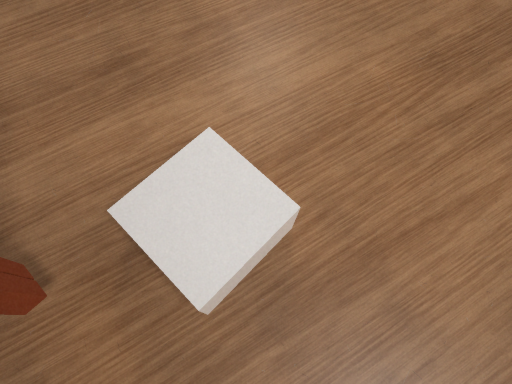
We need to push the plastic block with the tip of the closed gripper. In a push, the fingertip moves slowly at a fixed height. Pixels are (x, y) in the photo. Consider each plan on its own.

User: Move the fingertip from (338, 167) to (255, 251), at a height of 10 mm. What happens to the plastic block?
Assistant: It slides, and turns clockwise by about 25° (seen from above).

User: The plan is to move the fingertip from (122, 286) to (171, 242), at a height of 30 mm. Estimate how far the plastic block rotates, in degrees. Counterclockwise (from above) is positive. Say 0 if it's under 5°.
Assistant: 0

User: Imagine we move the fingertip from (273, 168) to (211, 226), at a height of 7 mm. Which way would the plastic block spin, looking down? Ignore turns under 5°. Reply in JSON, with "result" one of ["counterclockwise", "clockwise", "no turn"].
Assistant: {"result": "no turn"}
